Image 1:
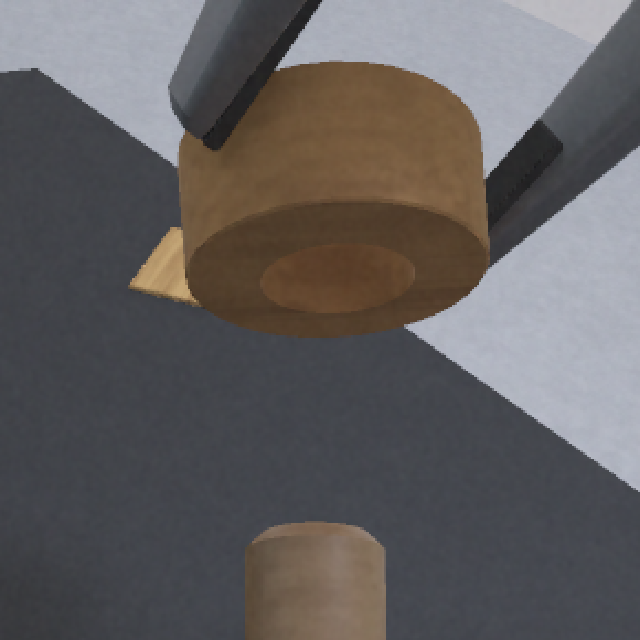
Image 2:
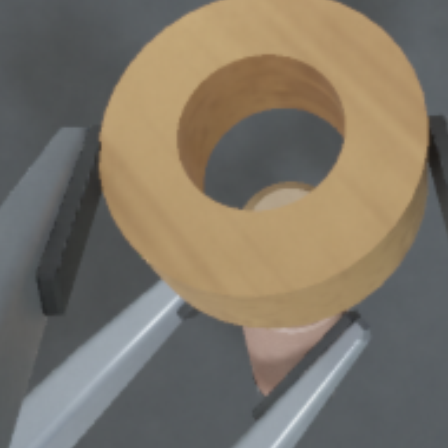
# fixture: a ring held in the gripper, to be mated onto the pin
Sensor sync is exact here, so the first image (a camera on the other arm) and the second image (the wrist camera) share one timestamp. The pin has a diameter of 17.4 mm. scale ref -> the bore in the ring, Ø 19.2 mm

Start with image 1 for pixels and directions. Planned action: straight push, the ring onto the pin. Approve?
No. Tilt the ring's rear end 3.4 degrees right and 6.0 degrees away from the camera, pivoting on its leading end. Move the ring 0.0031 m left and 0.0039 m away from the camera. Then push it straight on.
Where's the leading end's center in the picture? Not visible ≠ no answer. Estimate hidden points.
(338, 281)
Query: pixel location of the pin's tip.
(315, 536)
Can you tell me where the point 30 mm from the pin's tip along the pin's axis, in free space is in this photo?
(313, 306)
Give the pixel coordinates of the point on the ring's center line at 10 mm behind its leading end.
(332, 200)
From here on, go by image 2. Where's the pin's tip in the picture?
(290, 228)
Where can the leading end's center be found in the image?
(278, 176)
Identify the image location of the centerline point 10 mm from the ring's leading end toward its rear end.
(266, 143)
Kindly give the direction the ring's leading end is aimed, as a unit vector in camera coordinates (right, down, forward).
[0.12, 0.53, 0.84]
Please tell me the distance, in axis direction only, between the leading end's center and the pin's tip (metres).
0.0311 m
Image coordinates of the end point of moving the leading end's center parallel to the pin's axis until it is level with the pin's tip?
(284, 258)
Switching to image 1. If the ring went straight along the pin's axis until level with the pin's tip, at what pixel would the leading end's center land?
(340, 528)
